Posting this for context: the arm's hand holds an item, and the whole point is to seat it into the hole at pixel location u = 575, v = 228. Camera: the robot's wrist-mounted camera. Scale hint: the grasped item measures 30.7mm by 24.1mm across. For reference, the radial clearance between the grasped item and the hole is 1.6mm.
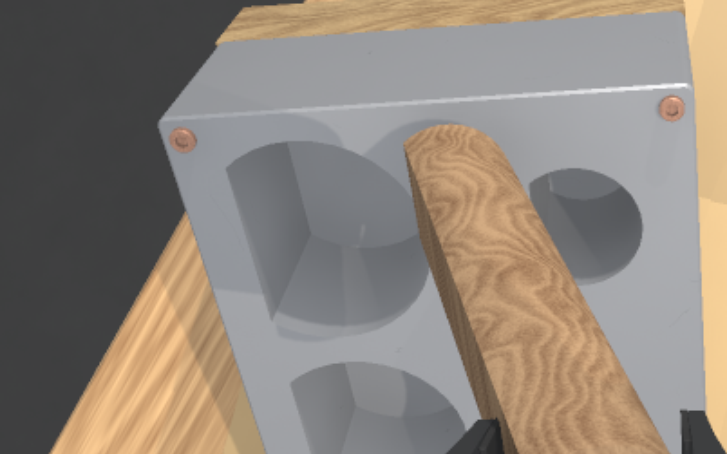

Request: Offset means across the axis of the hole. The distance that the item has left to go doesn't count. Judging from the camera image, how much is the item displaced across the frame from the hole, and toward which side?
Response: 32.5 mm toward the left
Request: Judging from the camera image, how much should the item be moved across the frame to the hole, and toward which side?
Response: 32.5 mm toward the right
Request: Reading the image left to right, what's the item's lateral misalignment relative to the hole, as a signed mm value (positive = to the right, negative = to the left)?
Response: -32.5 mm
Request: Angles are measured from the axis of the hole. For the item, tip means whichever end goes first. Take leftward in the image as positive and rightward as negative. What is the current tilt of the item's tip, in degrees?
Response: 16.3°
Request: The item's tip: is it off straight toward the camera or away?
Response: Away, by 6.2°.
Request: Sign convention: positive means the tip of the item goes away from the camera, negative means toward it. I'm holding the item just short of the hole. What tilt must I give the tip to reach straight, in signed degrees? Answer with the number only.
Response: -6.2
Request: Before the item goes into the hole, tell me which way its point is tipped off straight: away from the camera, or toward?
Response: Away
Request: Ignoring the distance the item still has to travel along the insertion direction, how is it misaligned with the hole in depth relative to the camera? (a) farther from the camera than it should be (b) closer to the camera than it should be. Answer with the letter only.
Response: b
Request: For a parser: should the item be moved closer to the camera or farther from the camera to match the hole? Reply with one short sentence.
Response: It should be moved farther from the camera.
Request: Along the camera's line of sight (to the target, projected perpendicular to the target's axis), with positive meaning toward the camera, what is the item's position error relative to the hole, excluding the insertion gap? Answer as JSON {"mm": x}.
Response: {"mm": 10.1}
